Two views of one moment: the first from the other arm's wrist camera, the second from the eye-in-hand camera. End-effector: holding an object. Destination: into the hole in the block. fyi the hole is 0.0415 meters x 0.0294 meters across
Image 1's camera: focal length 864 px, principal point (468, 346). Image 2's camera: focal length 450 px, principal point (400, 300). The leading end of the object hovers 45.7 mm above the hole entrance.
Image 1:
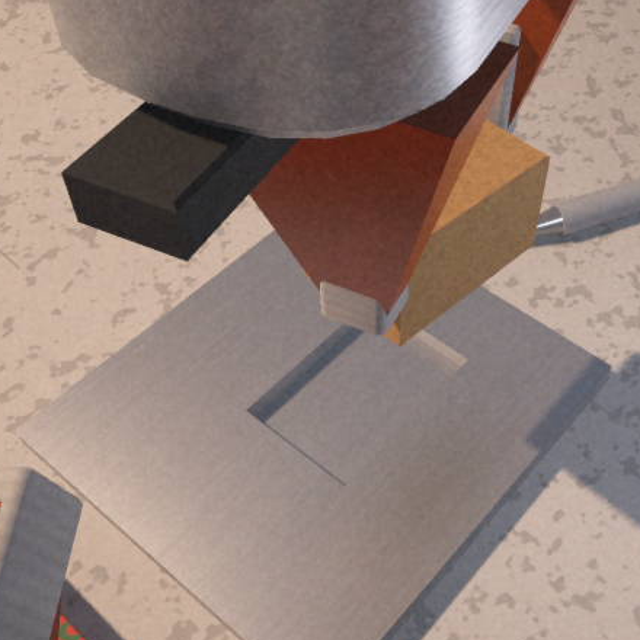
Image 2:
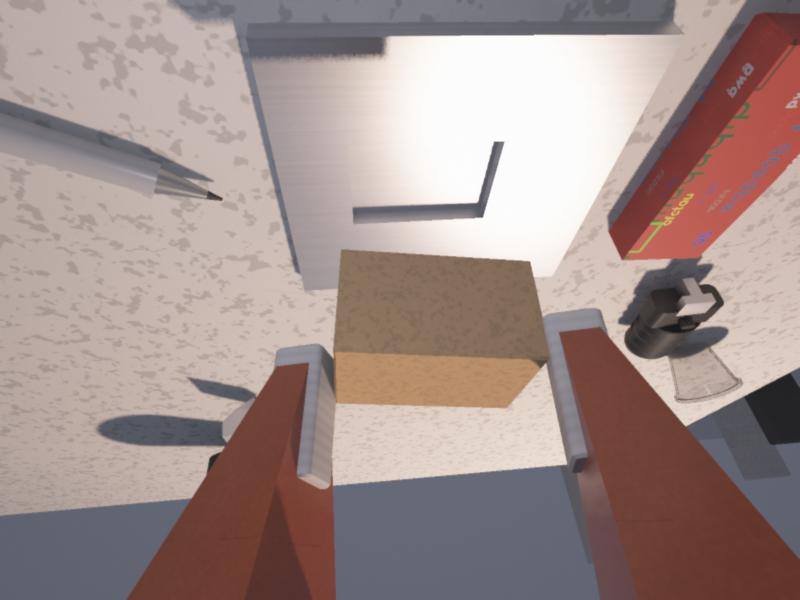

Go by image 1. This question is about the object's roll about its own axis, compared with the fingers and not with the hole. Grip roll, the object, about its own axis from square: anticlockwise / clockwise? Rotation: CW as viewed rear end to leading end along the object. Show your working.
Across its leading end, its midline runs from (378, 229) to (468, 293)
Square in the fingers, that would run from (365, 241) to (480, 280)
So it's rolled about 20° clockwise
Final answer: Clockwise

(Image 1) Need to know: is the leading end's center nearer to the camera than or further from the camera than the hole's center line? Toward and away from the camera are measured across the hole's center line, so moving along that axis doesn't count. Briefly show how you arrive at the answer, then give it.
Image 1: leading end at (422, 260), hole at (359, 384)
Image 2: leading end at (427, 289), hole at (423, 185)
Let g be the gap along the axis, d the offset away from image 1's camera, and s the offset to the right in image 1
s ≈ 14.5 mm
In image 1 it looks 20.5 mm out along the axis: 0.56 g + 0.83 d - 0.05 s = 20.5
In image 2 it looks -3.1 mm across the axis (right is positive): -0.85 d - 0.53 s = -3.1
Solving: g = 45.9 mm, d = -5.4 mm
Final answer: Nearer

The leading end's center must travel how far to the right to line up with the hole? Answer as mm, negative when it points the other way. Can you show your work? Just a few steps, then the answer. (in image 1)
Leading end at (422, 260), hole at (359, 384)
Gap along the axis ≈ 45.7 mm
Pushed straight in, it lands at (426, 398)
Its miss has a component of 65.0 px to the right
Scale that way ≈ 4.48 px/mm
Offset = 65.0 / 4.48 = 14.5 mm
Final answer: -14.5

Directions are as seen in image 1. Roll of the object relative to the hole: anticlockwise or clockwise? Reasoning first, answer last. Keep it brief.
Across its leading end, its midline runs from (378, 229) to (468, 293)
Matched to the hole, that would run from (375, 231) to (471, 291)
So it's rolled about 4° clockwise
Final answer: Clockwise

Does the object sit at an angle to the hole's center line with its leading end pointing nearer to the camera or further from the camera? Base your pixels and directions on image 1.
Nearer

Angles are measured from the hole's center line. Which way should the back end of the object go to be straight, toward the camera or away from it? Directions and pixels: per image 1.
Toward the camera, by 4°.

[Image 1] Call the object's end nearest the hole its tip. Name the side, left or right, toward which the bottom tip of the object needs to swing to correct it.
right

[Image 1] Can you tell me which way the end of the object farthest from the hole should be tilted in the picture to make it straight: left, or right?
Left
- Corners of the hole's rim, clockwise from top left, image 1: (245, 410), (372, 297), (468, 359), (344, 486)
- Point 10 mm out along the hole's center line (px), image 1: (356, 358)
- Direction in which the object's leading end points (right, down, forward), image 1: [-0.08, 0.65, 0.76]
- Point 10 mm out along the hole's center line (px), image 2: (428, 211)
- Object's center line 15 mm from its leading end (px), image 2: (431, 355)
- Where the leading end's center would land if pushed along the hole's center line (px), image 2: (403, 146)

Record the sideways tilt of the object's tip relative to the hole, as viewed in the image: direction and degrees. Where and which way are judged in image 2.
Right, 5°
